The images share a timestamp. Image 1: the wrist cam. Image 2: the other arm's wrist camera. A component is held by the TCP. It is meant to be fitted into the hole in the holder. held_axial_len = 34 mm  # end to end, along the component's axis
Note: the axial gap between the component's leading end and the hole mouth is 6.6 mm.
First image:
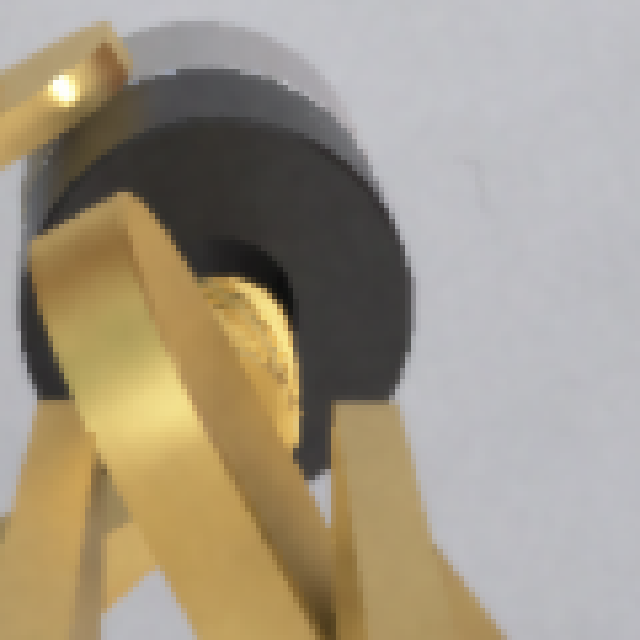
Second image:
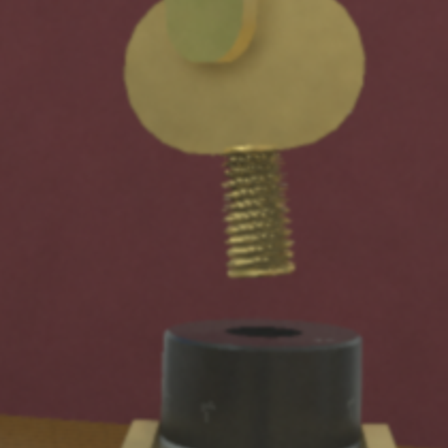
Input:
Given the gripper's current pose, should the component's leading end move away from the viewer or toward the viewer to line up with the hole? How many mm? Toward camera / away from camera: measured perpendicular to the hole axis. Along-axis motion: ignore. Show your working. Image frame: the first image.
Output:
The first image: tip at (222,346), hole at (217,314)
The second image: tip at (261,273), hole at (263,331)
Let g be the gap along the axis, d the offset away from the first image's camera, and s the offset to the right in the first image
s ≈ -0.1 mm
In the first image it looks 1.7 mm out along the axis: 0.33 g + 0.94 d = 1.7
In the second image it looks 6.5 mm out along the axis: 0.99 g - 0.05 d + 0.13 s = 6.5
Solving: g = 6.6 mm, d = -0.5 mm
So: Away, 0.5 mm
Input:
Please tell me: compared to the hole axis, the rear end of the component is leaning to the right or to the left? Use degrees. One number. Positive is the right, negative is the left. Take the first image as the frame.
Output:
-3
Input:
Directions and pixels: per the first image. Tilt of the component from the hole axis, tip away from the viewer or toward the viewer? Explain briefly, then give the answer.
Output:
If it were straight, the component would be seen about 20° from end-on
It's seen about 15° from end-on
Its rear end leans 20 - 15 = 5° toward the viewer, so its tip points away from the viewer
So: Away
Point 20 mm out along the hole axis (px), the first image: (243,450)
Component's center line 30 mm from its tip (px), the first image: (217,528)
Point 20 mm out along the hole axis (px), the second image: (269,156)
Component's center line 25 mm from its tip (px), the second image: (244,58)
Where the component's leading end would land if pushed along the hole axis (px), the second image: (259,331)
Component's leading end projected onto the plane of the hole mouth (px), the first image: (215,306)
